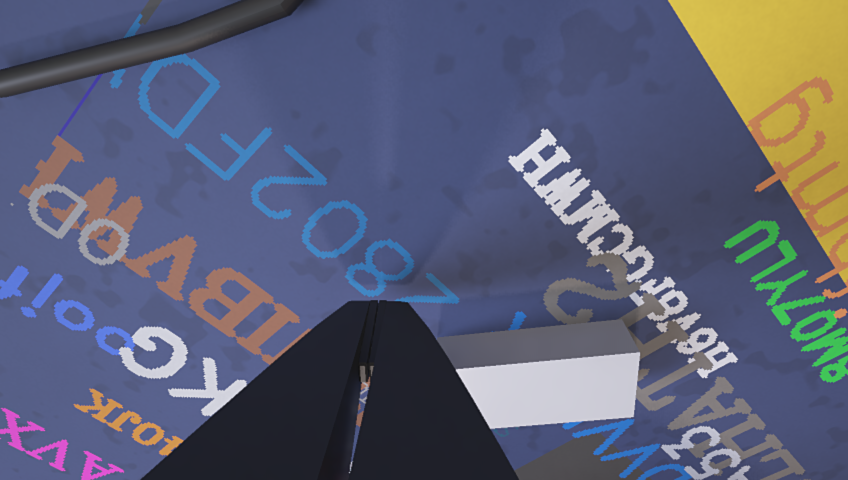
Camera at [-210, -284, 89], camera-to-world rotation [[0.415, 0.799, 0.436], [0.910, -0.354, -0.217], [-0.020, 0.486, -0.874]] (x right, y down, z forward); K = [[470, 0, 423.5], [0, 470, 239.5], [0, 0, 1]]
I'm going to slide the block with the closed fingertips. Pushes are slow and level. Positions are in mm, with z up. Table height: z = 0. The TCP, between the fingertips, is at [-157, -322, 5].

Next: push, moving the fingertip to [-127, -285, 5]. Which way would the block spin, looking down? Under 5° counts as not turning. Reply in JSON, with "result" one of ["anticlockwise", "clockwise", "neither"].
{"result": "clockwise"}
